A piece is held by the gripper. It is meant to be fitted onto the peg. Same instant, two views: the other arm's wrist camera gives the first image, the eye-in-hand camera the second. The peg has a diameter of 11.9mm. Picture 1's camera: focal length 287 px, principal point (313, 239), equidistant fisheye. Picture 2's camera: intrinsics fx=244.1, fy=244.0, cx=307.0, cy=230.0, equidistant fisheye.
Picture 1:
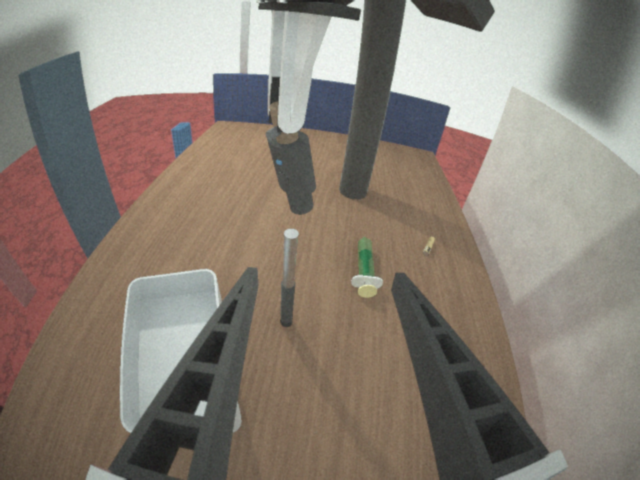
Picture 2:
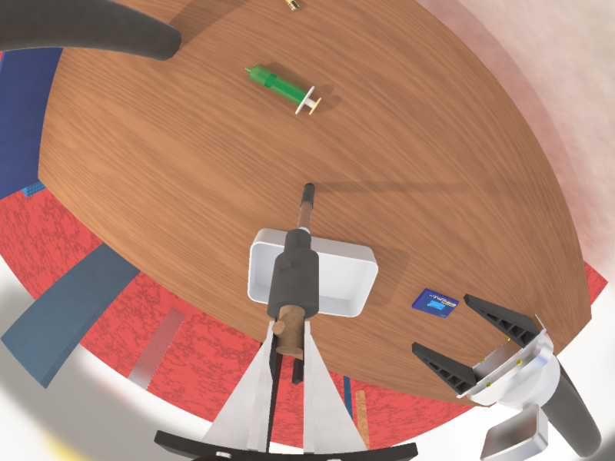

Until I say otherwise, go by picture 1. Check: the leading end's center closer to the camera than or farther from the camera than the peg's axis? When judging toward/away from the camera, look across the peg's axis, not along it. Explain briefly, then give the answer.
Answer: Picture 1: leading end at (301, 206), peg at (291, 233)
Picture 2: leading end at (298, 238), peg at (302, 233)
Let g be the gap along the axis, d the offset away from picture 1's camera, and s the offset to the right in picture 1
s ≈ 6.7 mm
In picture 1 it looks 21.8 mm out along the axis: 0.74 g + 0.67 d - 0.01 s = 21.8
In picture 2 it looks -2.6 mm across the axis (right is positive): -0.94 d + 0.34 s = -2.6
Solving: g = 24.9 mm, d = 5.2 mm
Final answer: farther
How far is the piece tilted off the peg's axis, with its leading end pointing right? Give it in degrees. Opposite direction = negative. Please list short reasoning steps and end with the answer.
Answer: Leading end at (301, 206)
50 mm back along its center line: (290, 153)
If it were straight, that would be at (307, 148)
The difference has a component of 16.1 px left
At about 1.47 px/mm, that's 16.1 / 1.47 = 11.0 mm
Its tail end leans asin(11.0 / 50) = 13° that way, so its leading end points right
Final answer: 13
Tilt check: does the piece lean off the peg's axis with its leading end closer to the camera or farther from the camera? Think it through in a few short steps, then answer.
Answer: If it were straight, the piece would be seen about 54° from end-on
It's seen about 47° from end-on
Its tail end leans 54 - 47 = 7° closer to the camera, so its leading end points farther from the camera
Final answer: farther
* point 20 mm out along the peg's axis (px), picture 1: (292, 214)
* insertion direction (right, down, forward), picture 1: [-0.10, 0.73, 0.68]
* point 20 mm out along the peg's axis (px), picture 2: (301, 244)
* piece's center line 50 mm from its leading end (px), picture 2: (293, 294)
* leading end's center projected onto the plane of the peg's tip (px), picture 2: (300, 224)
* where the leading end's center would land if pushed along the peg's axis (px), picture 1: (299, 230)
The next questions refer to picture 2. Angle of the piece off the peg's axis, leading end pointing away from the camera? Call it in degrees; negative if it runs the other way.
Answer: -15
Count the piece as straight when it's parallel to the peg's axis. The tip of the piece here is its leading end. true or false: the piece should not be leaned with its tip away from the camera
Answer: false
